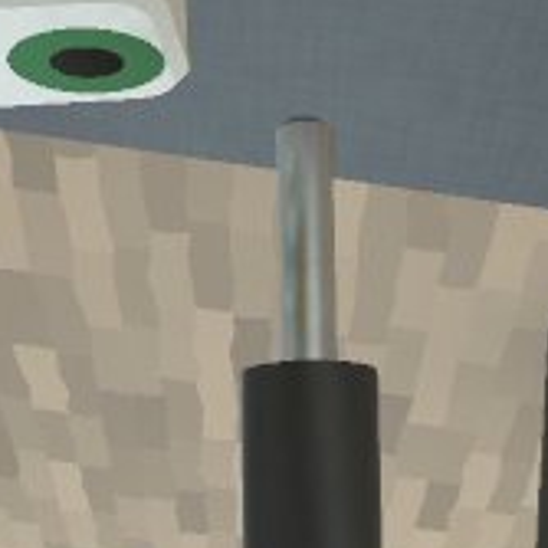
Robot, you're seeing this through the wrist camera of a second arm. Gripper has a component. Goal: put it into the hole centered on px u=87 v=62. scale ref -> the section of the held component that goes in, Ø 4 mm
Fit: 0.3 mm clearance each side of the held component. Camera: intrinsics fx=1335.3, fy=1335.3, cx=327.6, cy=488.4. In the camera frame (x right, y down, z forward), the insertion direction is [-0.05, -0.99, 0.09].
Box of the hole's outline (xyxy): [49, 46, 124, 77]
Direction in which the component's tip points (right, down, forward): [-0.02, -1.00, 0.09]
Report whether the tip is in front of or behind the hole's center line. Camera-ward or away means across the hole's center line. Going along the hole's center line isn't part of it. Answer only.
Behind
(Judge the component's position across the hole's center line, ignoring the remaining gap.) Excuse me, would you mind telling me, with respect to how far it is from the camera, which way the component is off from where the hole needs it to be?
Too far from the camera
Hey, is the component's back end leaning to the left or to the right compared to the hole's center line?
Left
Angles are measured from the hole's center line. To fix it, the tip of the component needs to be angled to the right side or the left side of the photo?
It needs to be angled to the left side.
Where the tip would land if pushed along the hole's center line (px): [304, 121]
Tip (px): [304, 123]
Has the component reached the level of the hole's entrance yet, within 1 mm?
Yes
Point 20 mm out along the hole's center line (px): [97, 378]
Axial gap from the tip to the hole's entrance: 0.0002 m
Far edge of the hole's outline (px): [90, 77]
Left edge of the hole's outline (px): [49, 62]
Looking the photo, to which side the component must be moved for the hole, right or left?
Left
